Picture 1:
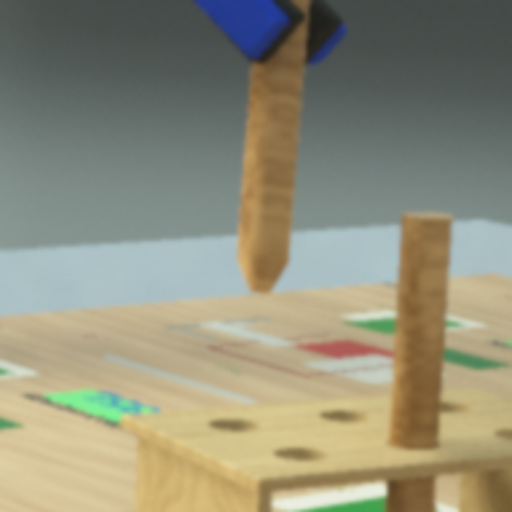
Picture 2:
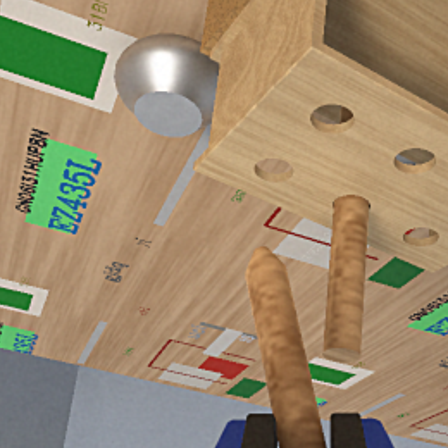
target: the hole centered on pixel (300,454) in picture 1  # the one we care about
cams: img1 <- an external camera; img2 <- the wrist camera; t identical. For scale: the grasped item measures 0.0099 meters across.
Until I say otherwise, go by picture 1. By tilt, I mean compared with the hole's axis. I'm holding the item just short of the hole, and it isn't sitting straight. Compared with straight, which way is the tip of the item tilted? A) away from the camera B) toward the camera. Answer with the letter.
B

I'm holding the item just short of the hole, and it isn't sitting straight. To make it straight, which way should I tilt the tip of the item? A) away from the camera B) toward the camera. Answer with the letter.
A

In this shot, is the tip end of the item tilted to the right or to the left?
It's tilted to the left.

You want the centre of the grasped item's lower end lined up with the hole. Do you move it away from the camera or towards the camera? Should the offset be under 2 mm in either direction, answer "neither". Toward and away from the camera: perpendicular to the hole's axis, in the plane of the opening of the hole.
Towards
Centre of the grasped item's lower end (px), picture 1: [260, 291]
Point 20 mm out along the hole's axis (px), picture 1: [305, 352]
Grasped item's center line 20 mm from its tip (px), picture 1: [268, 187]
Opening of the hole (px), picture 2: [273, 170]
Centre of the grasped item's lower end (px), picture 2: [261, 251]
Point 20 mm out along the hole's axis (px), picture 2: [266, 235]
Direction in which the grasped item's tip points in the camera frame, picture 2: [-0.16, -0.88, 0.44]
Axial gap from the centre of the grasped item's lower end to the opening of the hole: 30.4 mm
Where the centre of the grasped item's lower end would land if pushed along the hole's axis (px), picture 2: [272, 146]
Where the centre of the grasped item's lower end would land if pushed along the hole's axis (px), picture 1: [253, 446]

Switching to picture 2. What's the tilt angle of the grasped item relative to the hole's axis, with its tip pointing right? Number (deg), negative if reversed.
-15

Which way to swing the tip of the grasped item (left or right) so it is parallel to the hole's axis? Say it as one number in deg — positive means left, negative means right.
-15
